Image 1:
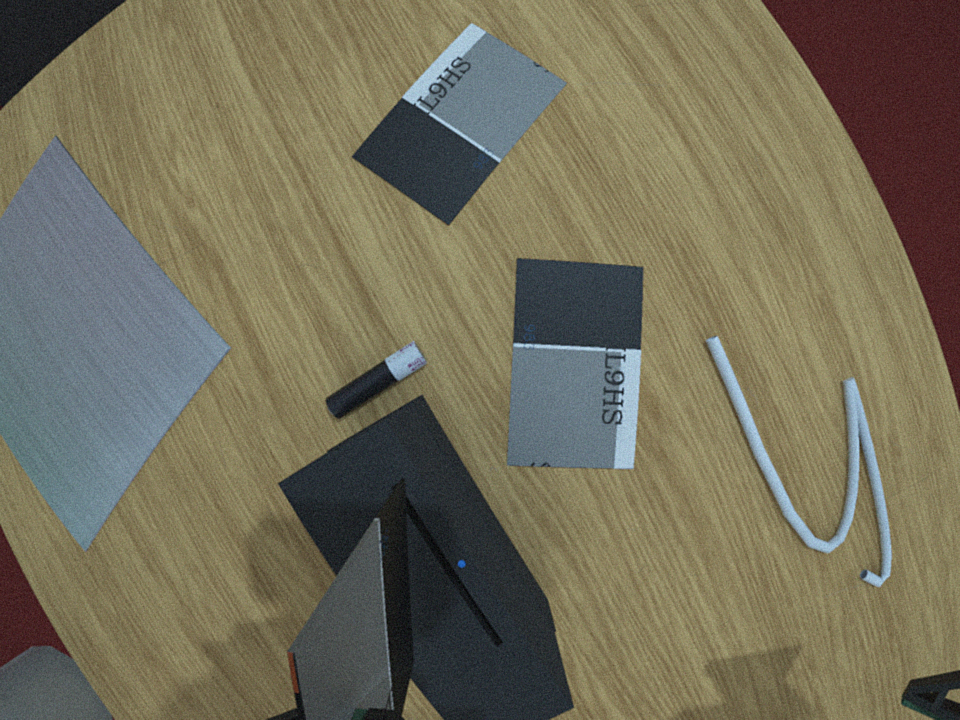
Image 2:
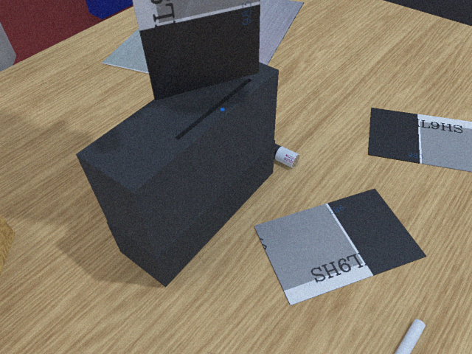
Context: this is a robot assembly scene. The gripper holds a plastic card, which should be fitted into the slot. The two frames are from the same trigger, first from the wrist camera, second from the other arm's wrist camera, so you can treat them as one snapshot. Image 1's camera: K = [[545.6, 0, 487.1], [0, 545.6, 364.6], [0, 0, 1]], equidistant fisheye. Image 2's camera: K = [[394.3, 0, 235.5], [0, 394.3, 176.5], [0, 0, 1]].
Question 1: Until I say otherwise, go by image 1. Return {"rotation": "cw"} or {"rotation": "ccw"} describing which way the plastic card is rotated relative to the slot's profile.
{"rotation": "cw"}
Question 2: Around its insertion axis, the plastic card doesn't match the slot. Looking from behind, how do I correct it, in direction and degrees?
Counter-clockwise by 30°
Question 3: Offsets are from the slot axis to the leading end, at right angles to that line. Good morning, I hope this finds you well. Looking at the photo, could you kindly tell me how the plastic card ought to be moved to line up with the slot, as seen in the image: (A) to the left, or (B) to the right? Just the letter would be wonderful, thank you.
B
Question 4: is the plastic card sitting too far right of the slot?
no
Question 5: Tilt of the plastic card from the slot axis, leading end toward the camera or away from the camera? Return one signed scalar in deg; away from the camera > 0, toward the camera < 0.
0
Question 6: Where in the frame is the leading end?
(407, 575)
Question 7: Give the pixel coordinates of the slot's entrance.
(448, 570)
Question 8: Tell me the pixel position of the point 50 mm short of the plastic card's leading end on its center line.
(372, 678)
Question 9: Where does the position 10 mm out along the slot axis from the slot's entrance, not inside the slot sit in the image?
(446, 584)
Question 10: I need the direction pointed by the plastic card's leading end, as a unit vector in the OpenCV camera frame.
[-0.01, -0.02, 1.00]
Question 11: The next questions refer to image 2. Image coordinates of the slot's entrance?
(216, 106)
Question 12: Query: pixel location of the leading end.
(208, 86)
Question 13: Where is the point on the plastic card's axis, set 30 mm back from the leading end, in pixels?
(202, 28)
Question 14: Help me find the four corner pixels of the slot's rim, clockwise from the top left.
(174, 137), (248, 78), (252, 80), (178, 139)
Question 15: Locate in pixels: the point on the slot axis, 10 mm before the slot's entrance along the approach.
(214, 89)
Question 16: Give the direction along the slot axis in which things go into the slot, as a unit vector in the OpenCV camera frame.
[0.02, 0.66, 0.75]
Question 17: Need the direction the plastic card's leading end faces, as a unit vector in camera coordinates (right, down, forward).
[0.02, 0.66, 0.75]
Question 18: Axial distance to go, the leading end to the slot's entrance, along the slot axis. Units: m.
0.0050 m
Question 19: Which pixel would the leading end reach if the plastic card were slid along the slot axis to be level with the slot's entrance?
(209, 94)
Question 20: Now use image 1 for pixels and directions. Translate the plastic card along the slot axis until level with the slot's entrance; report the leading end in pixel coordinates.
(409, 568)
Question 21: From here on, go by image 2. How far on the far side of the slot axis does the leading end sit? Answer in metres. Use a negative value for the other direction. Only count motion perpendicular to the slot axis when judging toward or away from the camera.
0.0103
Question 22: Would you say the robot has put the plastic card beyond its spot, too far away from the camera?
Yes
